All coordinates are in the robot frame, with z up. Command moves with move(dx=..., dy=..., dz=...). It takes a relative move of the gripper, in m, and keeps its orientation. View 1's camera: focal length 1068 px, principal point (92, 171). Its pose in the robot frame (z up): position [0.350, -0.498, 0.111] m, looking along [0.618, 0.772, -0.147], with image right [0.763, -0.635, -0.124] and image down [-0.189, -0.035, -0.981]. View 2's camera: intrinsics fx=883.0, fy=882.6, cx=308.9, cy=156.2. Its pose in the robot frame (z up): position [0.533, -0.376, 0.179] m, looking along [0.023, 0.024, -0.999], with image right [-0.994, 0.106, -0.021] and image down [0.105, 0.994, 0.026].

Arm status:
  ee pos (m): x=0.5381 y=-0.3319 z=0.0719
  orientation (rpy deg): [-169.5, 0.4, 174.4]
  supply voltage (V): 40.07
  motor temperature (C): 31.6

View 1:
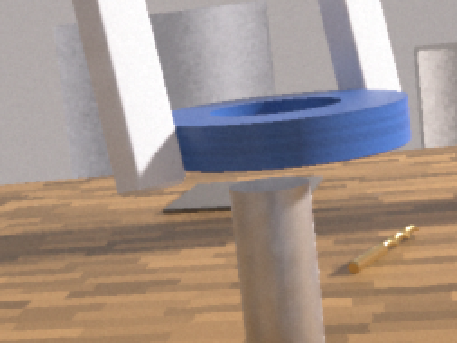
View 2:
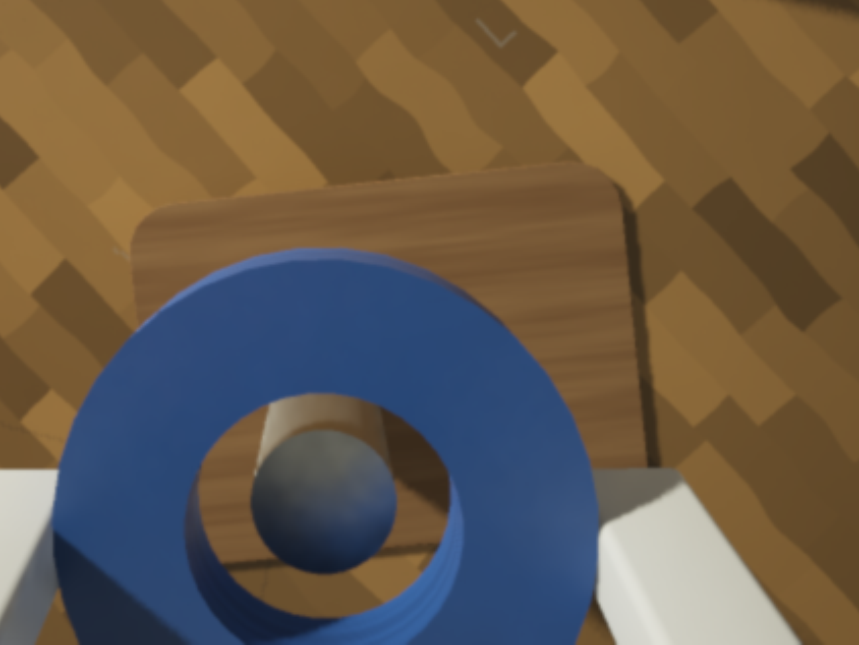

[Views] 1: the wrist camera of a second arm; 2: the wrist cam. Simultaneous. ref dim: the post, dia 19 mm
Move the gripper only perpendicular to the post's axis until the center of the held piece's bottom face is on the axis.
move(dx=0.0006, dy=0.0046, dz=0.0000)
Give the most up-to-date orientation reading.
[-169.5, 0.4, 174.4]
